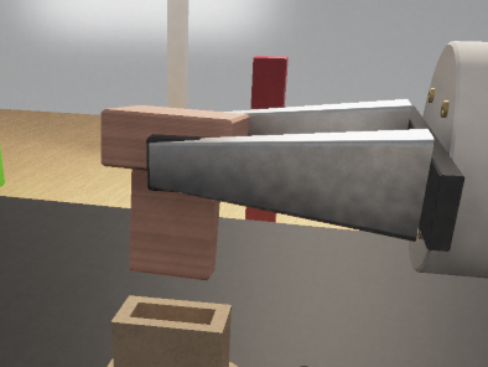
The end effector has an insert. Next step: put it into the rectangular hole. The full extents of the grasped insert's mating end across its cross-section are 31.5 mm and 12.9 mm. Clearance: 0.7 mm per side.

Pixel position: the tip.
[172, 272]
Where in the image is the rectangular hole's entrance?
[173, 313]
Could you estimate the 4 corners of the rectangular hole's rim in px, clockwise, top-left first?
[138, 302], [215, 309], [210, 324], [128, 316]
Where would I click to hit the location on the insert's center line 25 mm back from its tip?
[175, 208]
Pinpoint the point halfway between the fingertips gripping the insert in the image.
[168, 146]
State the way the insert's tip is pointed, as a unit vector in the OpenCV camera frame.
[-0.07, 0.92, 0.38]
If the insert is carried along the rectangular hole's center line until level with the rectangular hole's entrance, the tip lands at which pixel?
[172, 313]
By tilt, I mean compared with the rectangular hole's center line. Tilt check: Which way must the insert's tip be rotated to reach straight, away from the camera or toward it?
The tip must be rotated 5° away from the camera.
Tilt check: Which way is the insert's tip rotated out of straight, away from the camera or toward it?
The tip is rotated 5° toward the camera.
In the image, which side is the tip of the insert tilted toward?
Left
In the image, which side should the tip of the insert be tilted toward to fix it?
Right
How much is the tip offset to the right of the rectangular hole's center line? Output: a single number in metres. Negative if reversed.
-0.0002
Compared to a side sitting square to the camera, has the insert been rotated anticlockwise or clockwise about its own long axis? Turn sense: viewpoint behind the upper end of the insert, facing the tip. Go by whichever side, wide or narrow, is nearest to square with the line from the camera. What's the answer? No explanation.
clockwise
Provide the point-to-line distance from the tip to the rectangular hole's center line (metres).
0.0004
